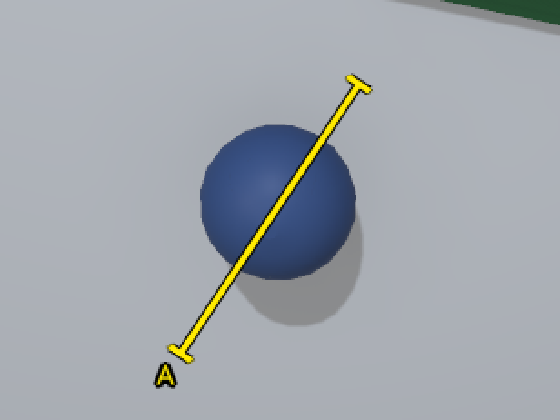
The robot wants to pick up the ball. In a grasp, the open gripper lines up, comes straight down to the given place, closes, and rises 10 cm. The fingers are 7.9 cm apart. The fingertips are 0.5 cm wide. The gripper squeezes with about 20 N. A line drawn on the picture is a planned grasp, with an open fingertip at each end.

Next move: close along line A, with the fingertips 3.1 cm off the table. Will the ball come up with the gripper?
No.
